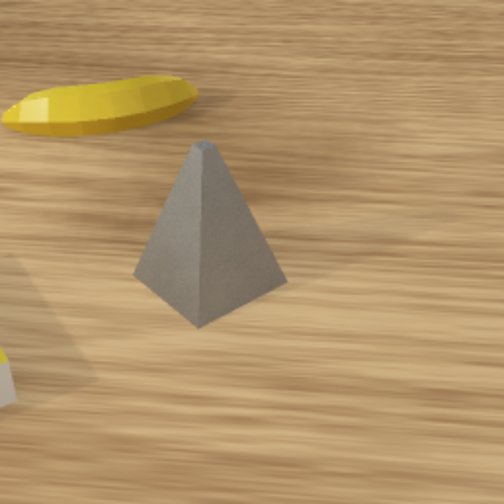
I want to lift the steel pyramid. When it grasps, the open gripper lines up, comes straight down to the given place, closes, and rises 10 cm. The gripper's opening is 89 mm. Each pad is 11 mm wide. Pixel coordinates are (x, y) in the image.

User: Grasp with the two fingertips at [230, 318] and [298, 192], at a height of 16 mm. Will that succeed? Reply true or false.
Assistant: false
